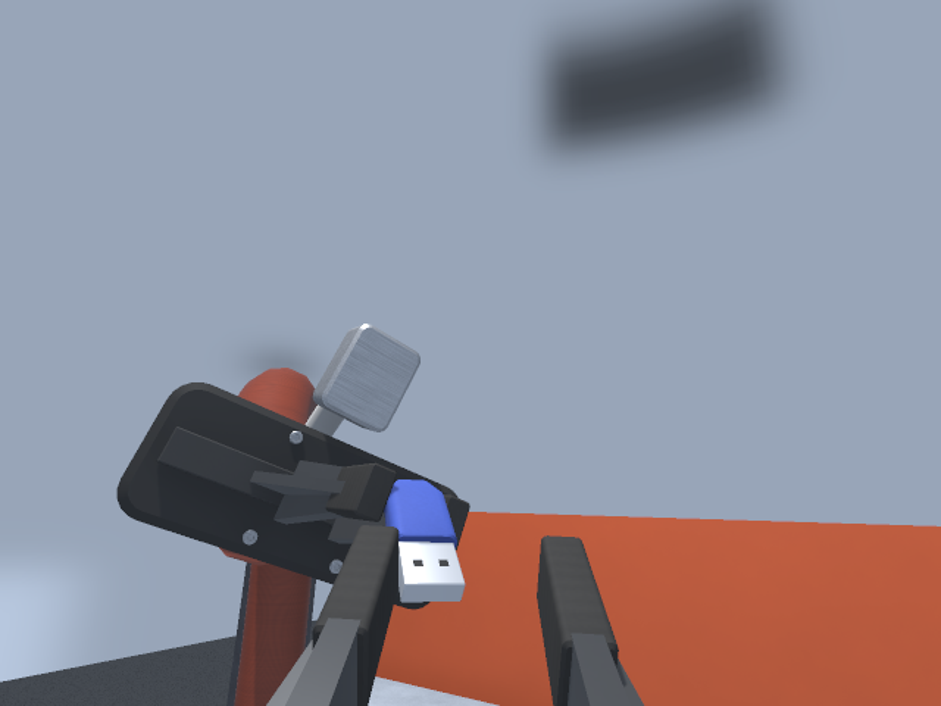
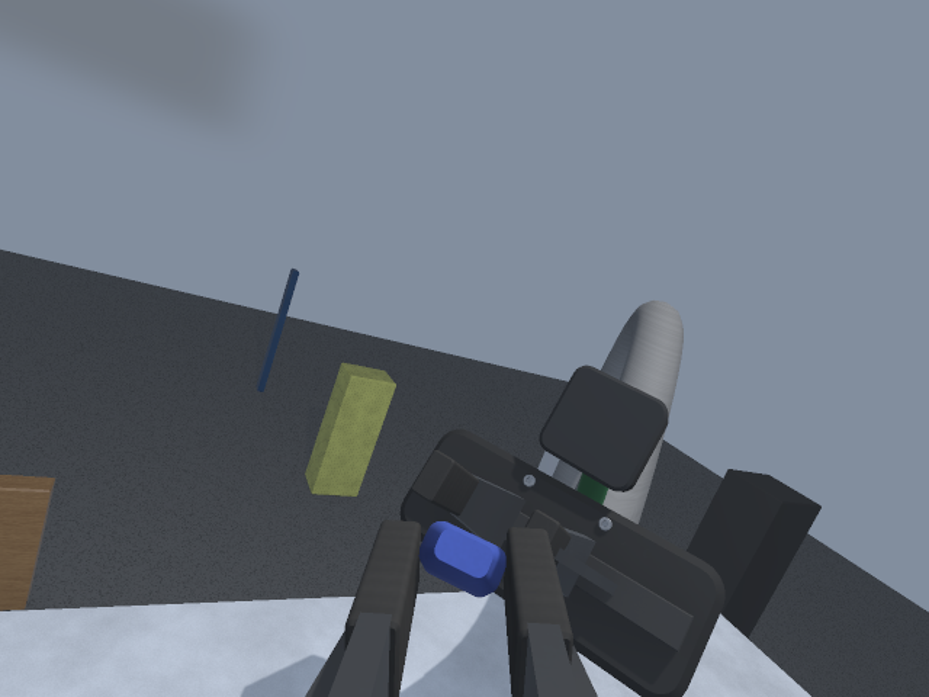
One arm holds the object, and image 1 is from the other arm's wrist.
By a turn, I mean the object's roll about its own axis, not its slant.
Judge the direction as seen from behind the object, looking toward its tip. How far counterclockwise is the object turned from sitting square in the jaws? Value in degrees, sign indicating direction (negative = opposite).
-21

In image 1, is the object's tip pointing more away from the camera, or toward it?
Toward

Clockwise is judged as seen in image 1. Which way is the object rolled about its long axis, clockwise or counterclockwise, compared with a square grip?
Counterclockwise

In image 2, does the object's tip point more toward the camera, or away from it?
Away
